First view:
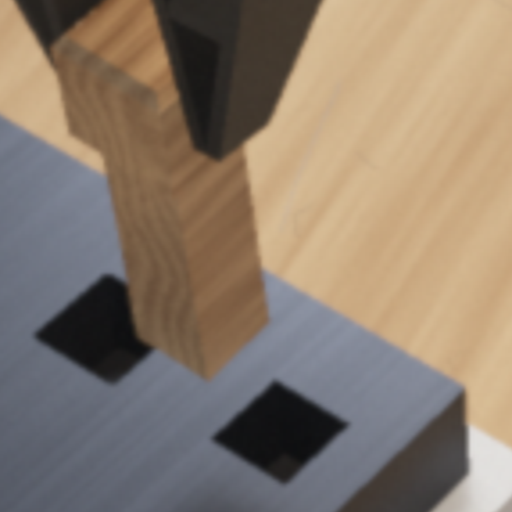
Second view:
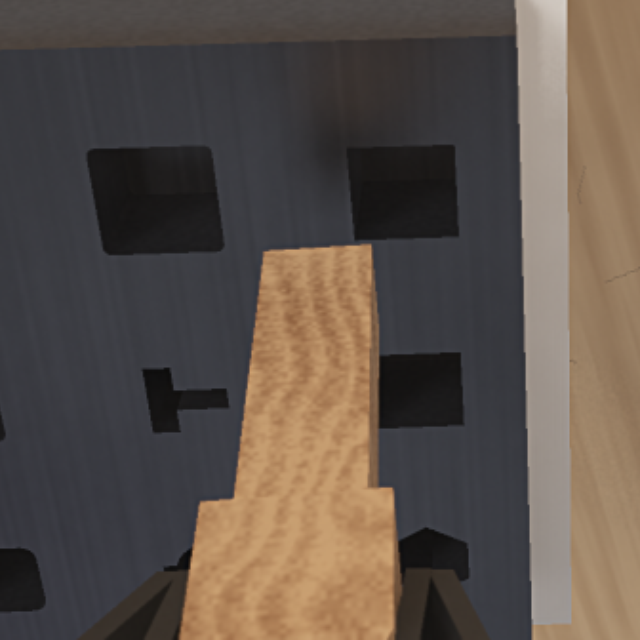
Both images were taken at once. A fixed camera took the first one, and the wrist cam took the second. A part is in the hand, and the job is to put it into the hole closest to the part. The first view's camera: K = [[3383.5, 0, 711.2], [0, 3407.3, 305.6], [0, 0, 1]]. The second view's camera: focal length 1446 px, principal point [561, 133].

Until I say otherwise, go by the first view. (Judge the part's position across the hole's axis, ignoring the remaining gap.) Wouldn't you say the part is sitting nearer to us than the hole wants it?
No

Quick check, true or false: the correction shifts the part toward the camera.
True

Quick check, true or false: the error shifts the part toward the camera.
False

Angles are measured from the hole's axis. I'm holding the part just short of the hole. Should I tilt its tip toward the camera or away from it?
Toward the camera.

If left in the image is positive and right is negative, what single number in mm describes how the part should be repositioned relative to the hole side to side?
-5.5 mm

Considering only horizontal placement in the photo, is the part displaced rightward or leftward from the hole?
It's displaced leftward.
